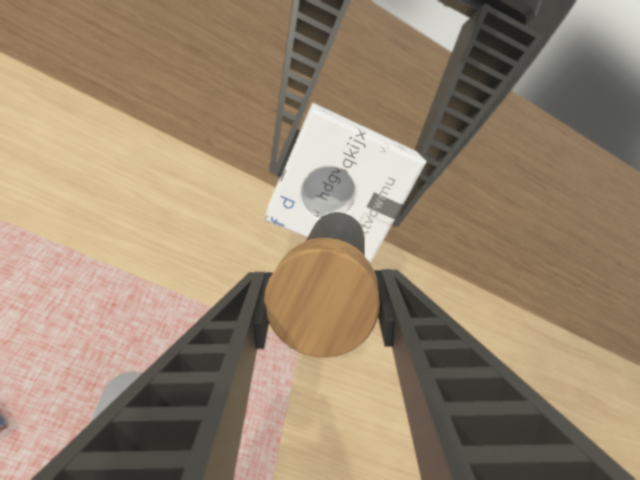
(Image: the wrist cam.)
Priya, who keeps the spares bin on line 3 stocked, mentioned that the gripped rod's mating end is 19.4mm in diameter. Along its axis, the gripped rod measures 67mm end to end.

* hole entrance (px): (328, 194)
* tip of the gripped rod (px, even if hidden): (337, 237)
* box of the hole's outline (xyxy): [301, 167, 356, 220]
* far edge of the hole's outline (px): (330, 220)
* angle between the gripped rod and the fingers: 11 deg
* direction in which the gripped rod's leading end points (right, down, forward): [0.09, -0.23, 0.97]
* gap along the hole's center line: 42.1 mm
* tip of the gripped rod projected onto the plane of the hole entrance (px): (334, 202)
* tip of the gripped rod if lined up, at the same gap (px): (330, 228)
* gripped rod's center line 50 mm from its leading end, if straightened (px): (345, 310)

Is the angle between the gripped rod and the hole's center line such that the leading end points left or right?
right

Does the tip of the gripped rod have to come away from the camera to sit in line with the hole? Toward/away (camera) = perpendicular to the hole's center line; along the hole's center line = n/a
no

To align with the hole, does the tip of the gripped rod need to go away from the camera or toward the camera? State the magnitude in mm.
toward, 3.9 mm

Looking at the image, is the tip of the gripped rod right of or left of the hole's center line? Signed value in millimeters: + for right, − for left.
+2.1

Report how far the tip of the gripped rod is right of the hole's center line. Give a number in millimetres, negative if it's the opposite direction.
+2.1

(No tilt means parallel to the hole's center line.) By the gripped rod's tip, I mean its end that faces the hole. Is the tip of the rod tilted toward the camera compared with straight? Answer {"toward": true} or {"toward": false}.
{"toward": false}

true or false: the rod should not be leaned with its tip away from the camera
true
